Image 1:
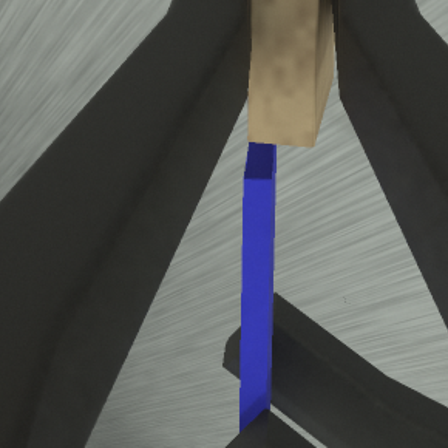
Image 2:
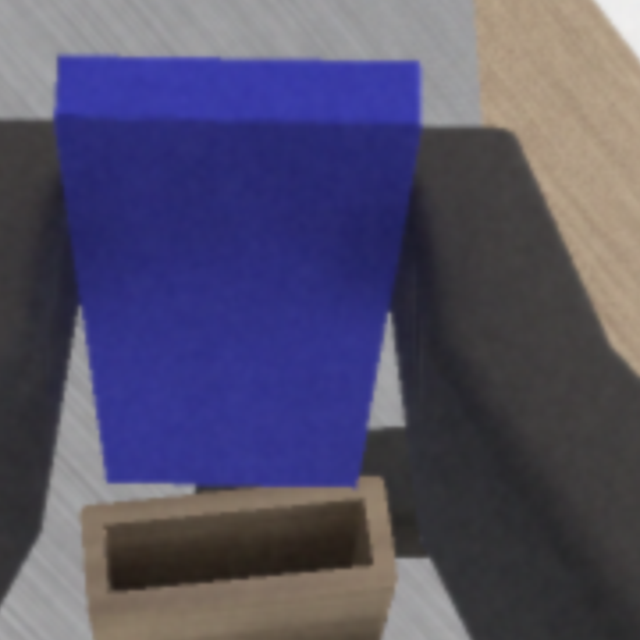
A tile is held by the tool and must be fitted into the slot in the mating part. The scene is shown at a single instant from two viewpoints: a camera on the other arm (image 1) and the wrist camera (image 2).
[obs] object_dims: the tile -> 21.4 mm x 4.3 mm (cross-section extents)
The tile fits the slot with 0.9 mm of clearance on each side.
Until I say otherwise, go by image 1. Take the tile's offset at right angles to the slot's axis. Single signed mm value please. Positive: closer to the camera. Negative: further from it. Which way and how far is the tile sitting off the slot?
-1
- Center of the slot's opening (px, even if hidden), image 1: [293, 106]
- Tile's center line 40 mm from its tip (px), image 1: [257, 362]
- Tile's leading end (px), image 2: [231, 462]
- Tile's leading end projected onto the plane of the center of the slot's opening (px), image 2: [231, 488]

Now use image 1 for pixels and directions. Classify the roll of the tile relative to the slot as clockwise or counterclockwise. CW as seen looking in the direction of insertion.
Clockwise
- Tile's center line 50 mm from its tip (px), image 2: [236, 219]
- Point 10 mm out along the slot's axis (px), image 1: [292, 163]
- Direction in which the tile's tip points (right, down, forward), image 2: [0.00, 0.49, 0.87]
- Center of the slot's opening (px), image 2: [237, 545]
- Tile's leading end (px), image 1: [261, 145]
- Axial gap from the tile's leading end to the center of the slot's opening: 7 mm
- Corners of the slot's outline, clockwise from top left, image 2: [103, 524], [364, 498], [373, 565], [108, 593]
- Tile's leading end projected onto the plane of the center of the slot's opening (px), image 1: [262, 103]
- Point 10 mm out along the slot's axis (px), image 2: [238, 510]
